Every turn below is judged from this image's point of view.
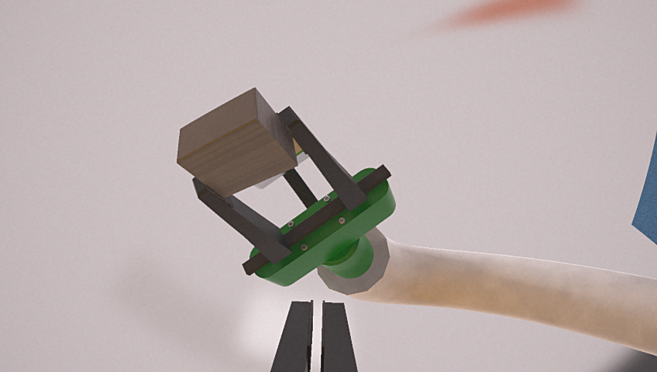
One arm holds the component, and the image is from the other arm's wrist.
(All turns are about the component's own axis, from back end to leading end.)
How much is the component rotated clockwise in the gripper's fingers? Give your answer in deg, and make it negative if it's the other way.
17
